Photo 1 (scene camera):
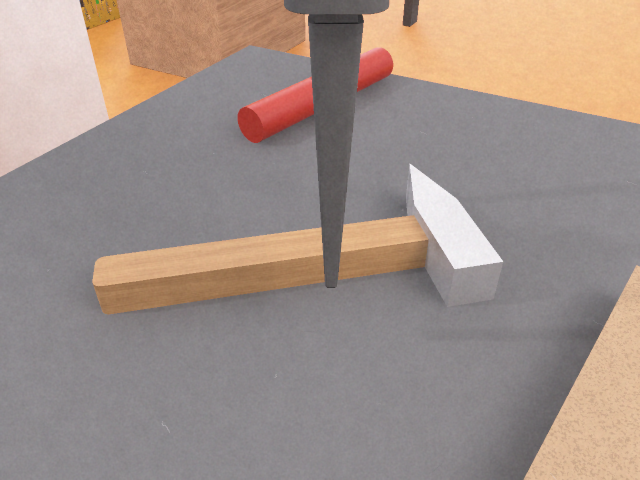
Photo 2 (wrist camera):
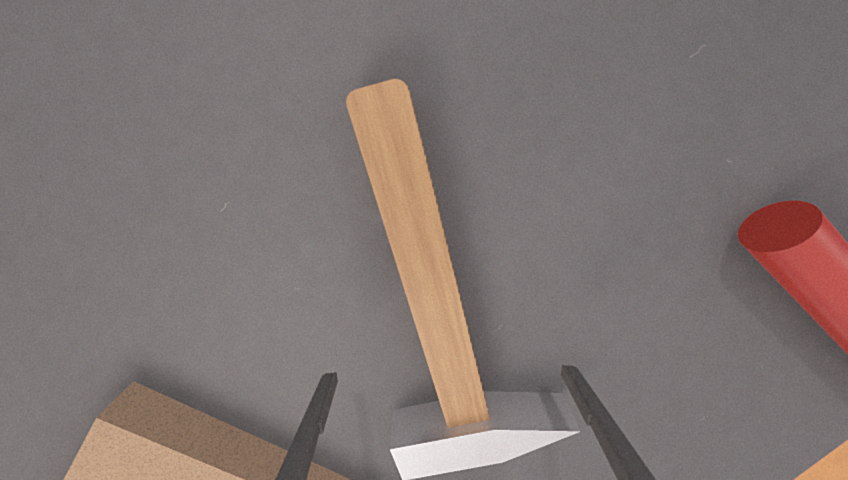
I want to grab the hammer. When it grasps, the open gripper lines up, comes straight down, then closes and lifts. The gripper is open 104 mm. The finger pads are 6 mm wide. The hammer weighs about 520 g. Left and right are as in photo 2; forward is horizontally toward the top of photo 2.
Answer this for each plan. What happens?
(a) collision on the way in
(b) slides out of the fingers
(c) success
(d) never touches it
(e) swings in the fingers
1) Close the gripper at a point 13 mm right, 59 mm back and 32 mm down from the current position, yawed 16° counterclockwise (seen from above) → c
